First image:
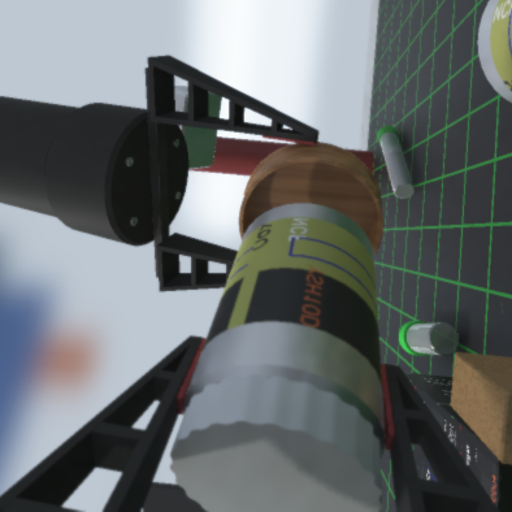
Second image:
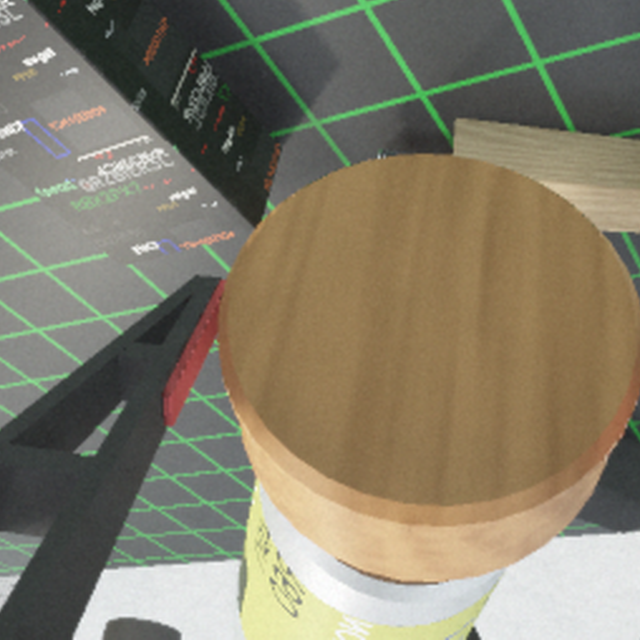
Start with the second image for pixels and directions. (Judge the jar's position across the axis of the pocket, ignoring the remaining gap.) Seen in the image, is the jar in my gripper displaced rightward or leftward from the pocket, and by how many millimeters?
Leftward, 3.1 mm

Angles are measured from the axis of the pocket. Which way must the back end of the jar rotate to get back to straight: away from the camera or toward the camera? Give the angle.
Away from the camera, 2°

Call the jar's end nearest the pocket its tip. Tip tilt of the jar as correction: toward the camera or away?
As correction, the tip should be tilted 2° toward the camera.

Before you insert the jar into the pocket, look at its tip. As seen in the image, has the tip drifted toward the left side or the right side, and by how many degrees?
The right side, 10 degrees

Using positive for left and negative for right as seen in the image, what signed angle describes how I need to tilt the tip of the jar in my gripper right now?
10°
